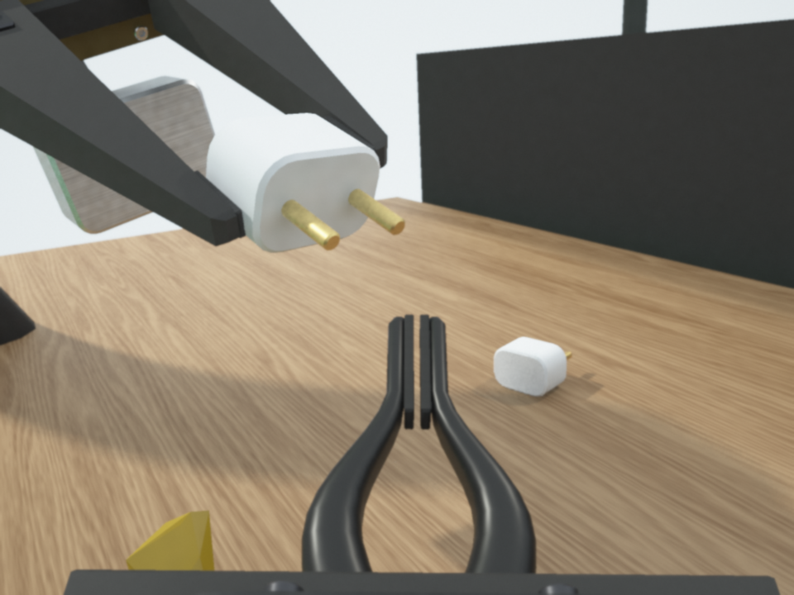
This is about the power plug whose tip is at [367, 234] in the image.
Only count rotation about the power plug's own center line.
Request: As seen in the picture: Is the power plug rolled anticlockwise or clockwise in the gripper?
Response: Clockwise

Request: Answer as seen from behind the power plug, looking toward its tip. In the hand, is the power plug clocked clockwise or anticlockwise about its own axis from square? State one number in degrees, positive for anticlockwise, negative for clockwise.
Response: 16
